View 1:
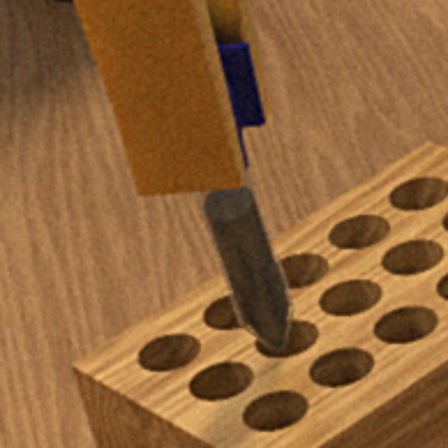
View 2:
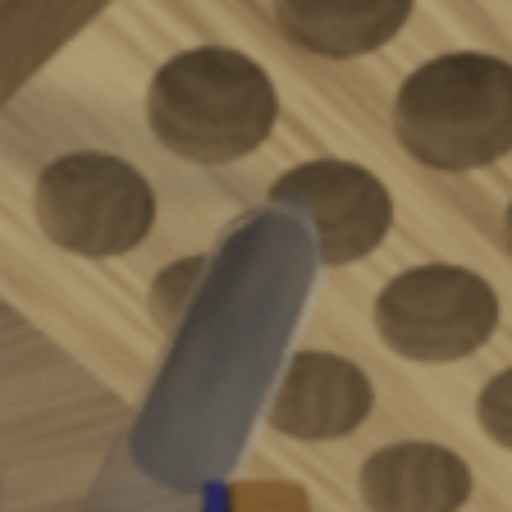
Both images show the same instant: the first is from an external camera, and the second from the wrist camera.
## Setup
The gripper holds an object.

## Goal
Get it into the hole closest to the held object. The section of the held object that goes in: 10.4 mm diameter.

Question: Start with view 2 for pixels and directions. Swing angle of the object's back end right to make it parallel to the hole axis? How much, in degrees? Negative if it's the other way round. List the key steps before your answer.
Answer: Tip at [294, 204]
30 mm back along its center line: [204, 400]
If it were straight, that would be at [278, 411]
The difference has a component of 74.5 px left
At about 12.35 px/mm, that's 74.5 / 12.35 = 6.0 mm
Its back end leans asin(6.0 / 30) = 12° that way, so its tip points right
Answer: +12

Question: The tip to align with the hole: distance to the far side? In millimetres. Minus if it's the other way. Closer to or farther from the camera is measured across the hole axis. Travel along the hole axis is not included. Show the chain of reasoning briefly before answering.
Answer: View 2: tip at [294, 204], hole at [327, 214]
View 1: tip at [278, 347], hole at [286, 338]
Let g be the gap along the axis, d the offset away from view 2's camera, and s the offset to the right in view 2
s ≈ -3.0 mm
In view 2 it looks -0.8 mm out along the axis: 0.55 g + 0.83 d + 0.01 s = -0.8
In view 1 it looks -1.1 mm out along the axis: 0.84 g - 0.13 d + 0.53 s = -1.1
Solving: g = 0.4 mm, d = -1.2 mm
Answer: +1.2

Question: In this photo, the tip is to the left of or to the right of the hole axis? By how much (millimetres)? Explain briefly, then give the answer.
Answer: Tip at [294, 204], hole at [327, 214]
Gap along the axis ≈ 0.4 mm
Pushed straight in, it lands at [295, 202]
Its miss has a component of 32.8 px left
Scale that way ≈ 10.89 px/mm
Offset = 32.8 / 10.89 = 3.0 mm
Answer: 3.0 mm left

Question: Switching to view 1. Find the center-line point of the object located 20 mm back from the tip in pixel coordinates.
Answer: [251, 270]

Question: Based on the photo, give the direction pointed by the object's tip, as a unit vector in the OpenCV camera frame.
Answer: [0.17, 0.63, 0.76]

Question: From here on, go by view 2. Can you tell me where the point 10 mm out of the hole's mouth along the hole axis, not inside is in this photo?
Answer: [323, 277]

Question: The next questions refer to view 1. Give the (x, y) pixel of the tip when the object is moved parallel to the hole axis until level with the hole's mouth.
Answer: [279, 349]

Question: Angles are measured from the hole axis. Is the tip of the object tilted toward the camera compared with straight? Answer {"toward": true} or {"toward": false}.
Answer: {"toward": false}

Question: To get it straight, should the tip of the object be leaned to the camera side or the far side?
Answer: Lean it 11° to the camera side.

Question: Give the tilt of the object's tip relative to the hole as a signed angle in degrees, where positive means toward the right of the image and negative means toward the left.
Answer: +3°
